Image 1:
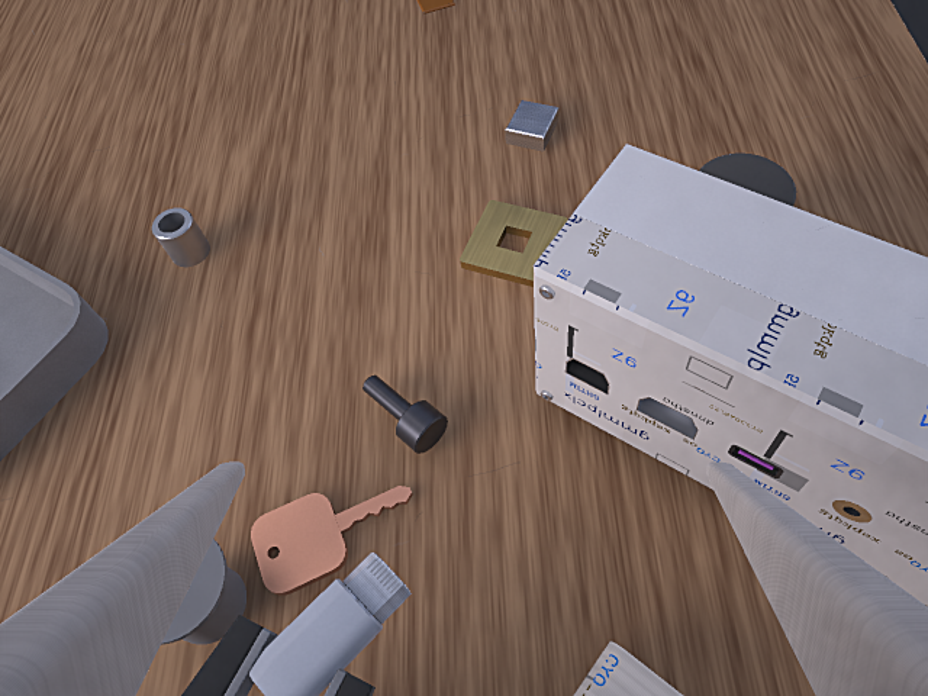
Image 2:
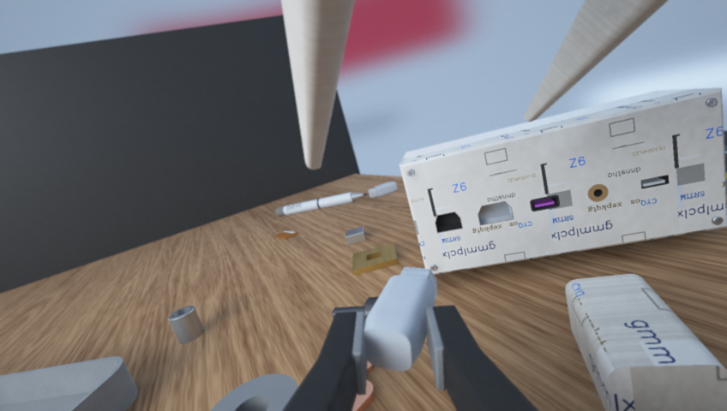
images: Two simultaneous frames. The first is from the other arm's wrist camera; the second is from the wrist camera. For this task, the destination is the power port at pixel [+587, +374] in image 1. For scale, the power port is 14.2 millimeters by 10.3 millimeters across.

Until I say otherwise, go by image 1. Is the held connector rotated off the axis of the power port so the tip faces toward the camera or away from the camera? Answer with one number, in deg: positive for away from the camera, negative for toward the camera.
-2
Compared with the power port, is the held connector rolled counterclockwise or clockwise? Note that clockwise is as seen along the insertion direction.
Clockwise
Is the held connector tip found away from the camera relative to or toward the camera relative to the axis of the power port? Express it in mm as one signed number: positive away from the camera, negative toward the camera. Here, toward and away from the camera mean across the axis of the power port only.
-3.6
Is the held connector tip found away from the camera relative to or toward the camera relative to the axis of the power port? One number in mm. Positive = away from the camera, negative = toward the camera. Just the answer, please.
-3.6
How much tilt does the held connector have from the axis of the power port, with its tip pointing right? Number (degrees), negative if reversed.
10
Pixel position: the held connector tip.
[391, 571]
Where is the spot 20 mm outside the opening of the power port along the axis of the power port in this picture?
[552, 426]
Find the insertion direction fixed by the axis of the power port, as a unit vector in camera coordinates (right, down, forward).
[0.56, -0.73, 0.39]
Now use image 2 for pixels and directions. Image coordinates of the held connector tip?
[418, 279]
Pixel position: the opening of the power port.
[448, 222]
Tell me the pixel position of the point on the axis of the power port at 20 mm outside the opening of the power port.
[449, 234]
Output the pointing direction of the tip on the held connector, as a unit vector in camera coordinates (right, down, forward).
[0.34, -0.30, 0.89]
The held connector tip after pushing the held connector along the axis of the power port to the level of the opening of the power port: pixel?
[424, 214]
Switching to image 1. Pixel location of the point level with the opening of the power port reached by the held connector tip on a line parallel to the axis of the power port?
[552, 344]
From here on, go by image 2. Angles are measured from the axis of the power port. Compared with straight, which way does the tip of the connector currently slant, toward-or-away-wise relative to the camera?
Toward the camera
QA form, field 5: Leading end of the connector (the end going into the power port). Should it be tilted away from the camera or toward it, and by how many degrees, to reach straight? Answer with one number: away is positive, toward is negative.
2°
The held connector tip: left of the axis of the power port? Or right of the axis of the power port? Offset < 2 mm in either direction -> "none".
Left
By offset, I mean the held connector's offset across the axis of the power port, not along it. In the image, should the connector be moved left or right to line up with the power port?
Right
